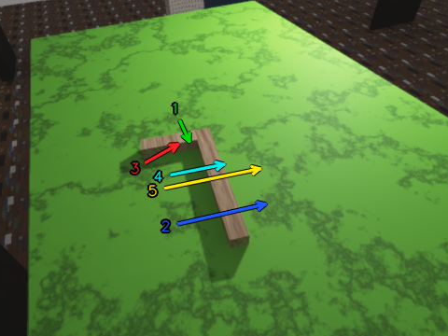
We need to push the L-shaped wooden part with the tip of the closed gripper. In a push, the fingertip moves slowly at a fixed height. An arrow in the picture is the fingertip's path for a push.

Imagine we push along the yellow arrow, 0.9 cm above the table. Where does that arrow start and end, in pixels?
From (165, 188) to (259, 168)

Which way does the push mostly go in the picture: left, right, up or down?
right

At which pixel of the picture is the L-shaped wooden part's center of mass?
(202, 167)

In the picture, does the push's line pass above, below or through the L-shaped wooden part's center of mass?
Below it

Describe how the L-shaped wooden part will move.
It slides, and turns counterclockwise by about 30° (seen from above).
